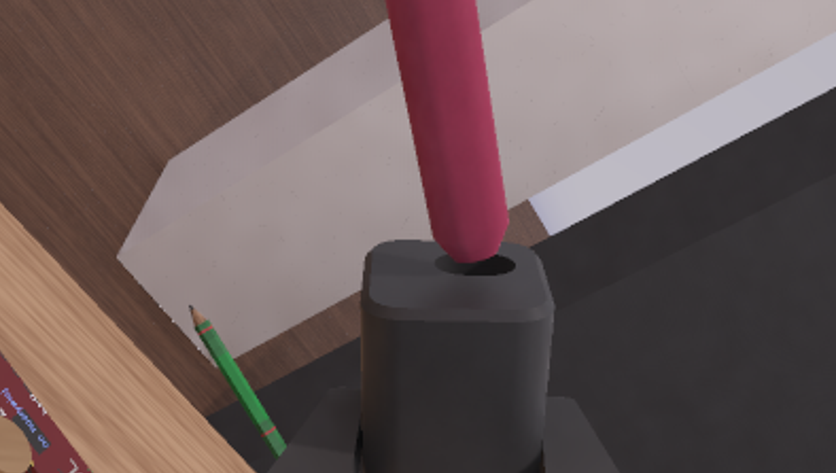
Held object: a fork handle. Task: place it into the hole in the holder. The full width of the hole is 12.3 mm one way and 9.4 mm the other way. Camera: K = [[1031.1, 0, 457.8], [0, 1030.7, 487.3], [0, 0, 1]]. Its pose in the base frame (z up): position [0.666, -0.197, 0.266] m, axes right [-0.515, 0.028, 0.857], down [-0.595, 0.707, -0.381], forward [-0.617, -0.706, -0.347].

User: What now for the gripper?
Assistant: Tilt the fork handle's rear end 12° to the right and 6° further from the camera, pivoting on its leading end. Turn it 11° clockwise, as seen from its rear end. Move the fork handle 4.1 mm further from the camera. Then push it straight in.
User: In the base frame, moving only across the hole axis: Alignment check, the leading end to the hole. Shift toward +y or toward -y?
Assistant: -y
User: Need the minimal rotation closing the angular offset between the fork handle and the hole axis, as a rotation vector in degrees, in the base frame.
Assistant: [1, -12, -6]
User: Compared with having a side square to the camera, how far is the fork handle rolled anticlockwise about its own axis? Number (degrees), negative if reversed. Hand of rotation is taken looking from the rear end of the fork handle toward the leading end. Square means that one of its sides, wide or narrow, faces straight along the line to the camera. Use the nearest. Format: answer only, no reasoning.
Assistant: 9
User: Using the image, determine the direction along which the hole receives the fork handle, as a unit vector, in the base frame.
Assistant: [-0.82, 0.21, -0.54]
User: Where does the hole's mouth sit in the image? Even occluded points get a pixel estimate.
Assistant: [475, 264]
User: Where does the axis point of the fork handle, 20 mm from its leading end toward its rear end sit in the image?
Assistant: [451, 116]
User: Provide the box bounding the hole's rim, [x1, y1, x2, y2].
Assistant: [434, 252, 515, 275]
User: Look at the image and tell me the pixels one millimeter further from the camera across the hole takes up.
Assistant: 2.4
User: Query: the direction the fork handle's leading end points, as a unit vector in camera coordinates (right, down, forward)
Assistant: [0.17, 0.77, 0.61]
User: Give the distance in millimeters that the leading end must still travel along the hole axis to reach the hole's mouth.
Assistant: 3.1 mm
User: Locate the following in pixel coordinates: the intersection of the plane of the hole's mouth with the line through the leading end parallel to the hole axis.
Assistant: [474, 273]
